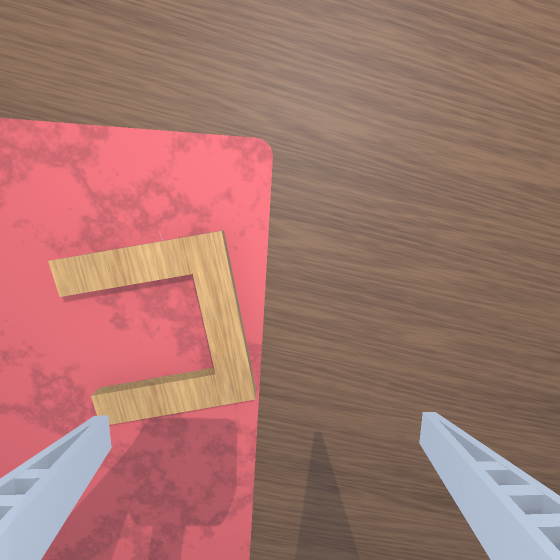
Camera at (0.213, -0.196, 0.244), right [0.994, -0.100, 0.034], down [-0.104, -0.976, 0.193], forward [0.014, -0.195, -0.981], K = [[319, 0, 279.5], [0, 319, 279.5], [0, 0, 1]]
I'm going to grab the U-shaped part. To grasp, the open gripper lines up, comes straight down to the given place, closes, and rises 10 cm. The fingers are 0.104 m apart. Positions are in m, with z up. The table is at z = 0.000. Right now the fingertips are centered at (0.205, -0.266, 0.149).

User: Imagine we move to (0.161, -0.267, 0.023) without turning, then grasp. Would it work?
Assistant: No

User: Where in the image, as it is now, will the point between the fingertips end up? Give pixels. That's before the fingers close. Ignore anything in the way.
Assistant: (207, 323)

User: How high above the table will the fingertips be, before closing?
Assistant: 0.023 m

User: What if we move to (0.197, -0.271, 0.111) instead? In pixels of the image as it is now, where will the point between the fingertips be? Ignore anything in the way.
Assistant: (252, 388)

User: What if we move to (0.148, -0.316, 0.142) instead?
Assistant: (135, 550)
